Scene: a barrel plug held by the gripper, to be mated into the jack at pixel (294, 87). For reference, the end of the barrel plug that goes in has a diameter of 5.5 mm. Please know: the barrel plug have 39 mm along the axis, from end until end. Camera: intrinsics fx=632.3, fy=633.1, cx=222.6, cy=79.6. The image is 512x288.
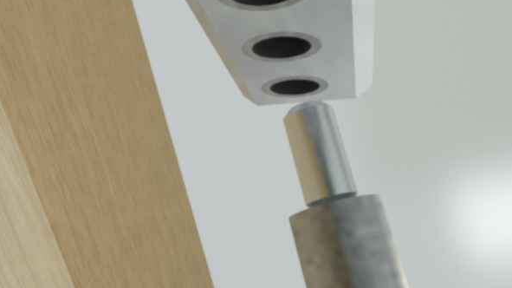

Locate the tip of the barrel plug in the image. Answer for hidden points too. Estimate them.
(305, 107)
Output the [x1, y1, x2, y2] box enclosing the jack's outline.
[269, 78, 319, 94]
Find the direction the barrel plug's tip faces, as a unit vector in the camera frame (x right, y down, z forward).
[-0.22, -0.91, 0.35]
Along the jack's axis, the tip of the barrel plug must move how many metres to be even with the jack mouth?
0.0053 m
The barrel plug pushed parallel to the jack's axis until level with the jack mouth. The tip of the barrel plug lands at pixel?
(302, 60)
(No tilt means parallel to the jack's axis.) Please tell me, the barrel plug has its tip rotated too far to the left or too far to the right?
Too far to the left.
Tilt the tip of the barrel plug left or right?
Right
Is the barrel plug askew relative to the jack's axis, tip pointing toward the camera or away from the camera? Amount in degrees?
Away, 0.4°
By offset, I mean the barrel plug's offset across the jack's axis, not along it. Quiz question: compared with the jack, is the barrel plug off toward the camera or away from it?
Toward it
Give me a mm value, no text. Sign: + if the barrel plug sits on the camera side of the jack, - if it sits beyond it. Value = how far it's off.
9.1
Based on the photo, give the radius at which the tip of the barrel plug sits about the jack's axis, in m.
0.0091 m
